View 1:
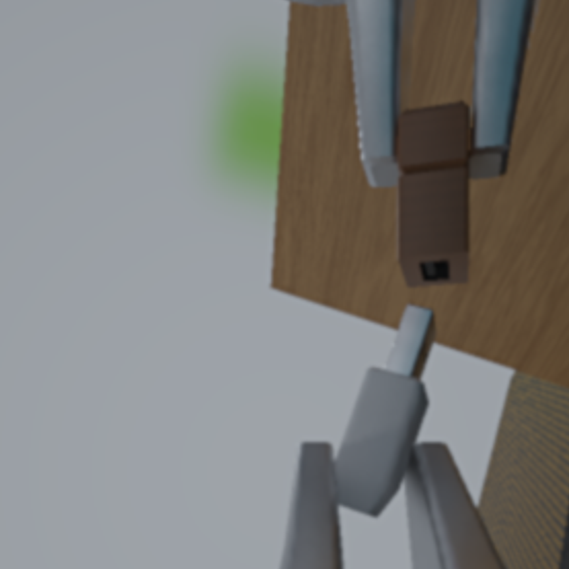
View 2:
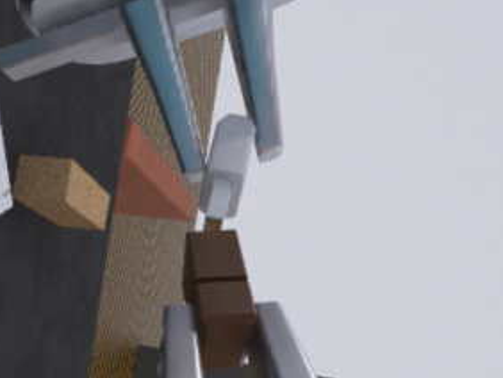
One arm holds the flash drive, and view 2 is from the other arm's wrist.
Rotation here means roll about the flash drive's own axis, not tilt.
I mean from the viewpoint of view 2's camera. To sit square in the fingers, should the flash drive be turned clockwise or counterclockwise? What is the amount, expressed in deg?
Counterclockwise, 18°
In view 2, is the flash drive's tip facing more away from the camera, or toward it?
Toward
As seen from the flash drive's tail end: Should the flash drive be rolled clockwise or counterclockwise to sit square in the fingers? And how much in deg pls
Clockwise, 18°
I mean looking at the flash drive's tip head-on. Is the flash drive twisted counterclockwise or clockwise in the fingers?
Clockwise
